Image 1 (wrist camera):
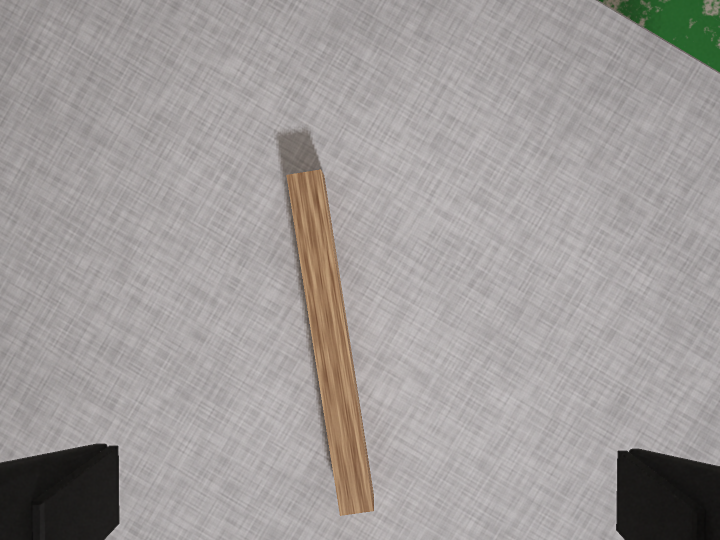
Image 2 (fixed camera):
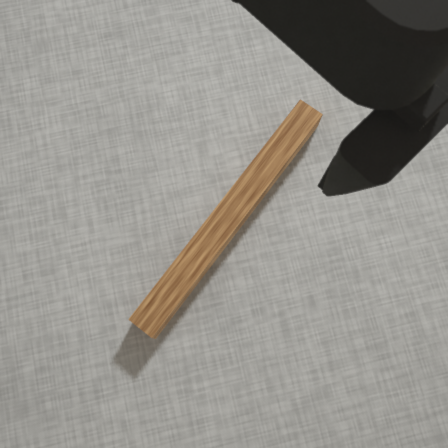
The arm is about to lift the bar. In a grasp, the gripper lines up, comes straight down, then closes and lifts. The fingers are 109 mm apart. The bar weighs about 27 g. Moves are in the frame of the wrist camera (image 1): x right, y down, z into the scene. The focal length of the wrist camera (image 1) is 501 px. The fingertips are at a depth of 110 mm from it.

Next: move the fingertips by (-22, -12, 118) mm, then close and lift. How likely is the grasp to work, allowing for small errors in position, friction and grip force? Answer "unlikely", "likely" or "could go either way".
unlikely
